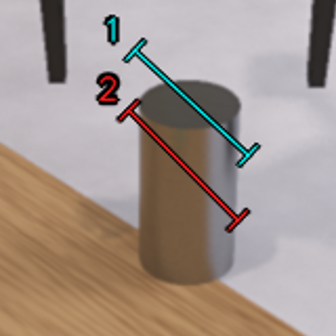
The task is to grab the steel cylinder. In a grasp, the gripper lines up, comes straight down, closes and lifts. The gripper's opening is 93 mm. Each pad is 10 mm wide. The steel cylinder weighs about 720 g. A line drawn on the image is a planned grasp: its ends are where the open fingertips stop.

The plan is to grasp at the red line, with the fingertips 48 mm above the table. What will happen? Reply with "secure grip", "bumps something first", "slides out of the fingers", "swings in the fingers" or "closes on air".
secure grip
